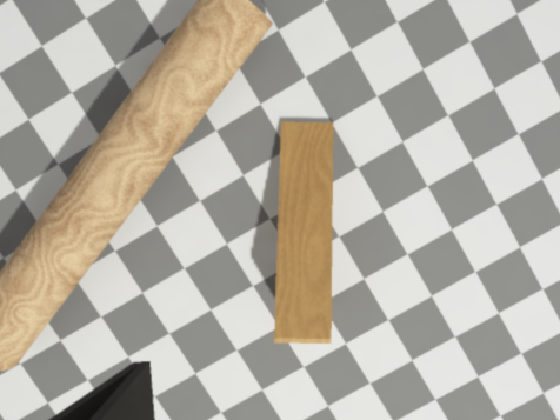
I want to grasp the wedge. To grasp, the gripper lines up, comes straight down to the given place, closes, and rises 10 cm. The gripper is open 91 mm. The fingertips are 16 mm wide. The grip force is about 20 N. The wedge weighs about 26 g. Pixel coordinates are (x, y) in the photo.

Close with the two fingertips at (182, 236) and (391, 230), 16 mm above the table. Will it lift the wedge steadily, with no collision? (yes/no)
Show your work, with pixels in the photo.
Way in: clear.
The fingers overlap it by 9 mm from their tips.
Width at the pads: 23 mm
Once gripped, the pads press on it head-on.
Weight: about 26 g
Center of mass: (305, 252), 9 mm horizontally from the middle of where it's gripped
The pads can hold that.
Answer: yes
